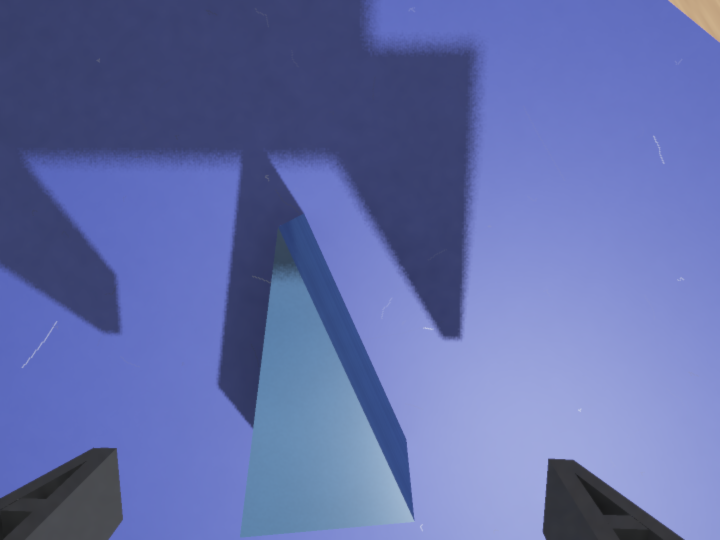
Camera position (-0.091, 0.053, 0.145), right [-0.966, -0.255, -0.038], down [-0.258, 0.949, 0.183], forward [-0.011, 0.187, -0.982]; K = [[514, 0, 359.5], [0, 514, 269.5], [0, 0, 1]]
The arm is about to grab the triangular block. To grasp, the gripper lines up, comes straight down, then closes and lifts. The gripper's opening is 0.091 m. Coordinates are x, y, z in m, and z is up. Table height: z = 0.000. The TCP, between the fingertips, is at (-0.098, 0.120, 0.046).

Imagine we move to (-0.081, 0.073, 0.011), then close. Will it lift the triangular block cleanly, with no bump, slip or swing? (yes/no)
yes
